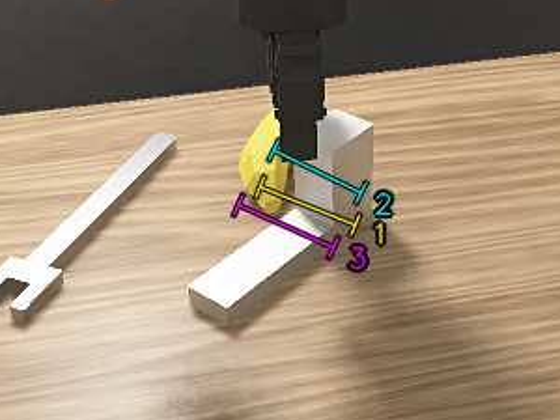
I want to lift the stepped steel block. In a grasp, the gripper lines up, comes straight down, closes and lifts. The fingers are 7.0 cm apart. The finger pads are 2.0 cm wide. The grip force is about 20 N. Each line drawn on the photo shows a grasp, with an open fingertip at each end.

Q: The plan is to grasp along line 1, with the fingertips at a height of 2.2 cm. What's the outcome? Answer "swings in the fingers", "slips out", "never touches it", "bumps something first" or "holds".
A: holds
